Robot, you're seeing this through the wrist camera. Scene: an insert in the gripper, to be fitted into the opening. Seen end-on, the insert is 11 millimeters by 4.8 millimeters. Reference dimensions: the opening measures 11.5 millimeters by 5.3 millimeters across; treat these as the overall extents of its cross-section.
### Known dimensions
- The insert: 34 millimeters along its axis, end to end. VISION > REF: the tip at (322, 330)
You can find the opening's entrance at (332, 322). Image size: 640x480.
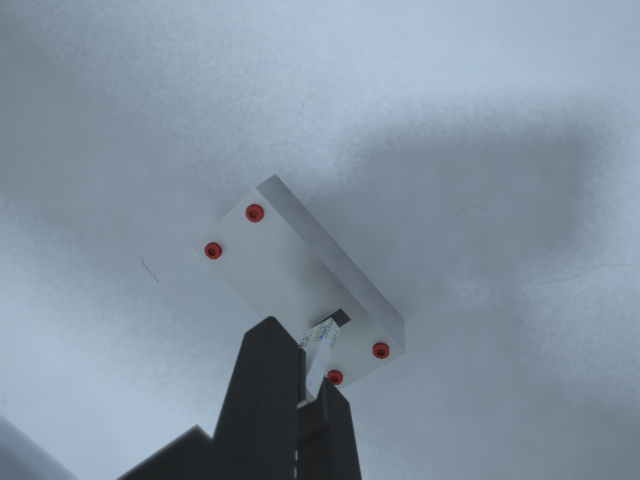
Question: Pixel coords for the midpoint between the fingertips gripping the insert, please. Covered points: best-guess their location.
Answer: (298, 369)
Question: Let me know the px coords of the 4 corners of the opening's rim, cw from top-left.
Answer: (314, 325), (340, 308), (351, 319), (325, 336)
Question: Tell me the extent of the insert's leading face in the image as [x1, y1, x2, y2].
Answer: [304, 317, 340, 343]
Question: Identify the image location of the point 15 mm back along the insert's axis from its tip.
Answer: (311, 356)
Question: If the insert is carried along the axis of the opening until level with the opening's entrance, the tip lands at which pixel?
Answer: (323, 326)
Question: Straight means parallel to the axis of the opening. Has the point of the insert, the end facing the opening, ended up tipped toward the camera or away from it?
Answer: Away from it
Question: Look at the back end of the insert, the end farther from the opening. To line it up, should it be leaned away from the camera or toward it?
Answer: Away
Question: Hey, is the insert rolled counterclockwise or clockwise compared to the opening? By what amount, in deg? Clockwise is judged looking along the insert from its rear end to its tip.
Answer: 5° clockwise
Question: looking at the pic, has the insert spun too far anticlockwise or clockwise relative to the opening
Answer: clockwise
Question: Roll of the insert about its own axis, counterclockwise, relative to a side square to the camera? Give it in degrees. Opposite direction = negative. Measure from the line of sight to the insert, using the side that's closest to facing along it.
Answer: -33
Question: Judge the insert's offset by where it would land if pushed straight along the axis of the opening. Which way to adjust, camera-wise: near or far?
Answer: Near.
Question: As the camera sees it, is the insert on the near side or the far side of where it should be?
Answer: the far side
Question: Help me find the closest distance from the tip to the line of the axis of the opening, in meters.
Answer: 0.0036
